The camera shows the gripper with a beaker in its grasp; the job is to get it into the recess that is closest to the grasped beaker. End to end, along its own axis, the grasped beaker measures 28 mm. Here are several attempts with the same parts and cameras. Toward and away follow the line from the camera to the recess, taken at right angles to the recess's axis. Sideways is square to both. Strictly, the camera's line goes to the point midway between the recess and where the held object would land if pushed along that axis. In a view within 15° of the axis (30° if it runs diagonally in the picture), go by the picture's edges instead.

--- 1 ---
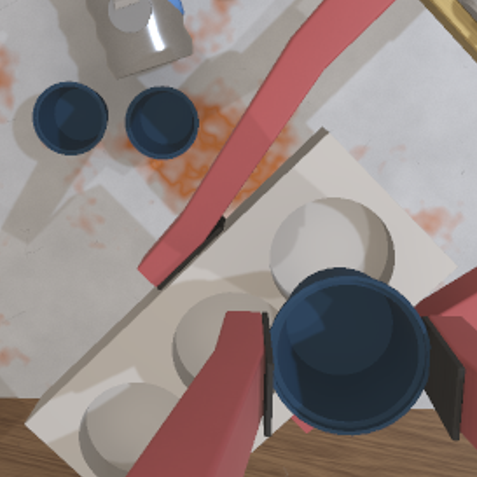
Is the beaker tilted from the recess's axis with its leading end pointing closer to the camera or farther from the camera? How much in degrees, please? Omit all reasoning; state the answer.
5° farther
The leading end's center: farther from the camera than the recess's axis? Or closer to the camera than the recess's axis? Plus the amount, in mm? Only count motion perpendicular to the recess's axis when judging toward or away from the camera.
9 mm farther
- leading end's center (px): (339, 322)
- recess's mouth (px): (332, 259)
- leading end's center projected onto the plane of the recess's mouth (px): (327, 289)
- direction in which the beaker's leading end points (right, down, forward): [0.06, -0.09, 0.99]
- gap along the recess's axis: 29 mm

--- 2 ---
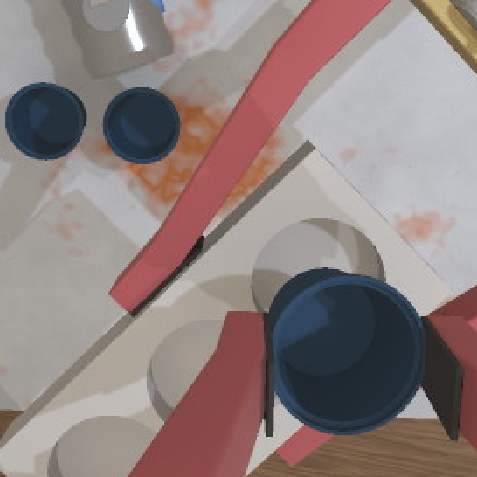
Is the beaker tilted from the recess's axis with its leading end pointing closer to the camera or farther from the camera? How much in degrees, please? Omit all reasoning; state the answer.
4° farther
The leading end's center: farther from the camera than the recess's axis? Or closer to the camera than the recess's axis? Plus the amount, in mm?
6 mm farther
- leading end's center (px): (322, 323)
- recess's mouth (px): (318, 283)
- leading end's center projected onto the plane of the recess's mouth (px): (317, 306)
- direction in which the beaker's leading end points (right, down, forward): [-0.11, -0.08, 0.99]
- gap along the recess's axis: 13 mm

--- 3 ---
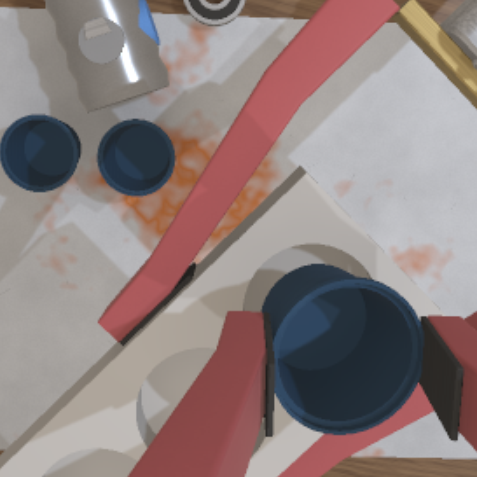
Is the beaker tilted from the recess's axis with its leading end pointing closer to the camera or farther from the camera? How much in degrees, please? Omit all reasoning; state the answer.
5° closer
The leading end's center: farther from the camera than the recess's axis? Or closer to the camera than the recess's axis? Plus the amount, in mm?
0 mm
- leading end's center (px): (314, 318)
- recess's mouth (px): (311, 311)
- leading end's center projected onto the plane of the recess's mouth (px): (311, 309)
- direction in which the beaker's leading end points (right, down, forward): [-0.19, -0.15, 0.97]
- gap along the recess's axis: 8 mm

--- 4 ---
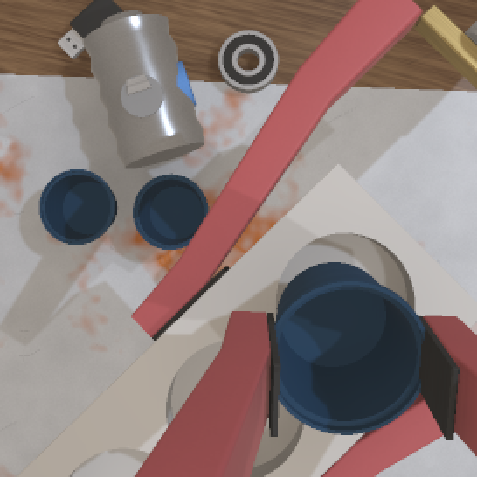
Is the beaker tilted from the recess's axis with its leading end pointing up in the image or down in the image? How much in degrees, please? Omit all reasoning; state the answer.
15° up
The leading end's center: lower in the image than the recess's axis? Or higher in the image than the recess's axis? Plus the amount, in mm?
3 mm lower
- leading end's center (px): (332, 316)
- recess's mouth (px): (345, 302)
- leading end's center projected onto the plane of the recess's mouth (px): (330, 313)
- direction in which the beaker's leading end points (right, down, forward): [0.00, -0.18, 0.98]
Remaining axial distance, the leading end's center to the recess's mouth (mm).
Hard to tell from nearly end-on: probably 0 to 13 mm. A look from the side would help.

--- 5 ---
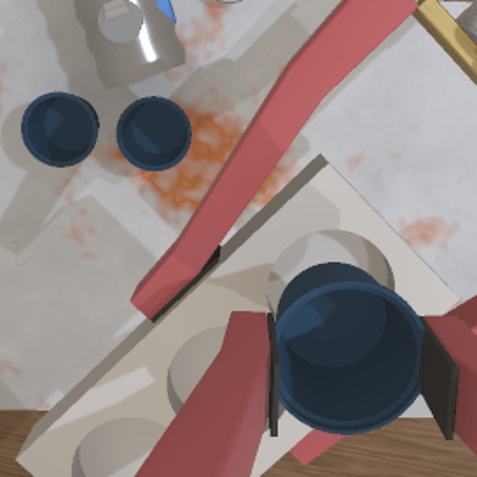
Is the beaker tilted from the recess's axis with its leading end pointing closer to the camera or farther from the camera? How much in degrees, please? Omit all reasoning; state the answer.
0°
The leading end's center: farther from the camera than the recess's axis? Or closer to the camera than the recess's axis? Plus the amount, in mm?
1 mm closer
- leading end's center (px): (332, 316)
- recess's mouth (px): (330, 291)
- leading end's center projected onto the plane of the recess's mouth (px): (323, 289)
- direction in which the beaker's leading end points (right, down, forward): [0.00, -0.18, 0.98]
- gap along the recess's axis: 22 mm

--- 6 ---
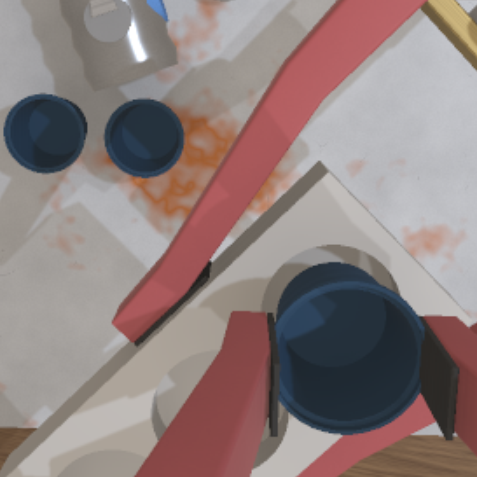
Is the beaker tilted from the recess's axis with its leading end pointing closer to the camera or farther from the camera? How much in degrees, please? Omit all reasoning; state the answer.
0°
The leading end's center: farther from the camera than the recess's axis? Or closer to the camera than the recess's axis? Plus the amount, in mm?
0 mm
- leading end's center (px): (332, 316)
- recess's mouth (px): (331, 313)
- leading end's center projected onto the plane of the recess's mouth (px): (331, 313)
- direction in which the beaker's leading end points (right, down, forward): [0.00, -0.18, 0.98]
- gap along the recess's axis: 2 mm

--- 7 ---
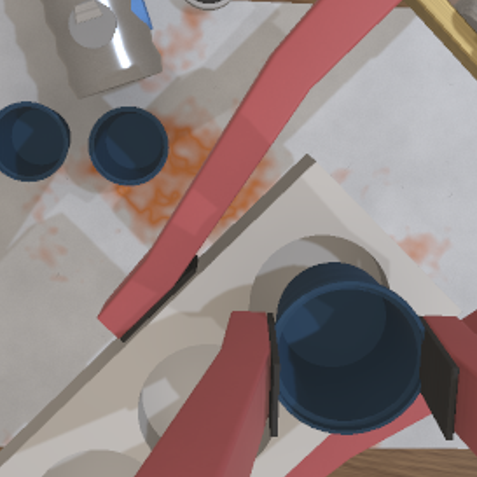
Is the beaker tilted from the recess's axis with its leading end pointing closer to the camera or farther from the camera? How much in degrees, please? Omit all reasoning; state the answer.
2° closer
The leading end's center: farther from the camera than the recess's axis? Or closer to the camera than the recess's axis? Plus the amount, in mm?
4 mm farther
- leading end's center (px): (332, 316)
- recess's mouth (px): (320, 304)
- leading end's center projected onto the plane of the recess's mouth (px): (332, 315)
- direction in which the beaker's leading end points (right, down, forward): [0.00, -0.18, 0.98]
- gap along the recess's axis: 1 mm

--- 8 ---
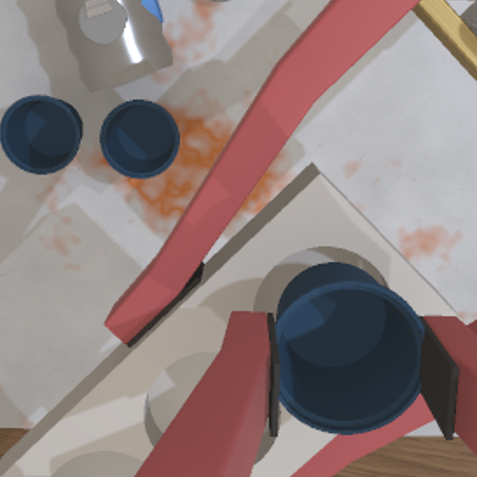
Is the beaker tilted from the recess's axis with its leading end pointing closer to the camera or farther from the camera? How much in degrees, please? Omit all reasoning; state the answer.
0°
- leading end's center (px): (332, 316)
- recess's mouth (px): (323, 314)
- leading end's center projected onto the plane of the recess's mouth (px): (331, 312)
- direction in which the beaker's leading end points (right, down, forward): [0.00, -0.18, 0.98]
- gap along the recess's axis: 2 mm
